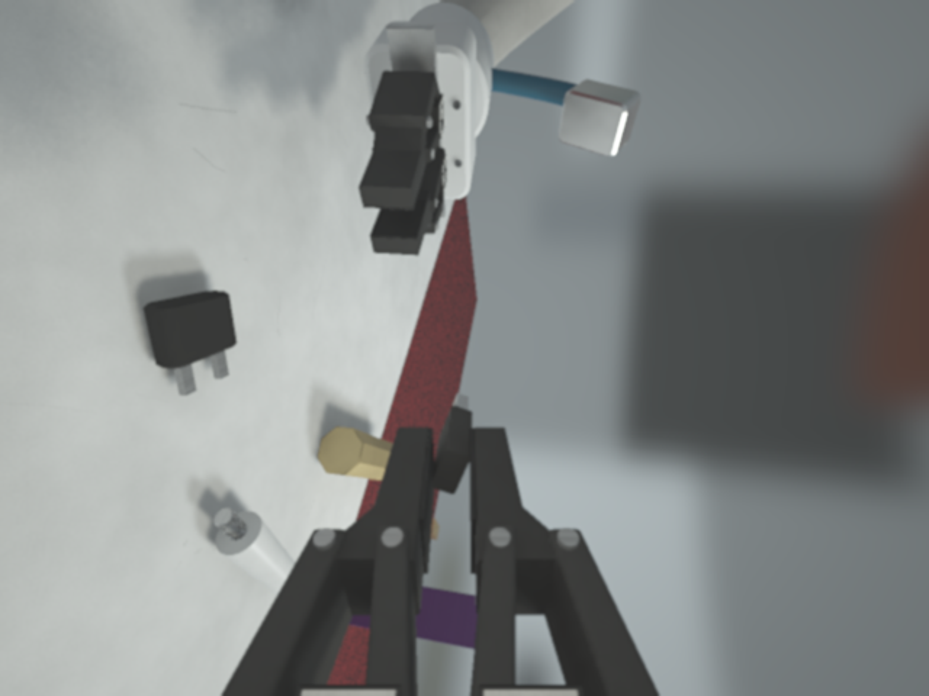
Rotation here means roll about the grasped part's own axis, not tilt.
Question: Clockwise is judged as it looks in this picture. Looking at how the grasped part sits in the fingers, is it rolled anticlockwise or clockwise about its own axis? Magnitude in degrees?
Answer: clockwise, 20°

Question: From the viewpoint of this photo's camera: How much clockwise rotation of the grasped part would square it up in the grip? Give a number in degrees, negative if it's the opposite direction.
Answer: -20

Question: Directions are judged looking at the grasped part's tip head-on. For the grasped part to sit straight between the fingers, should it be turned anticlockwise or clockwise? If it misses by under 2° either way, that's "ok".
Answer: clockwise
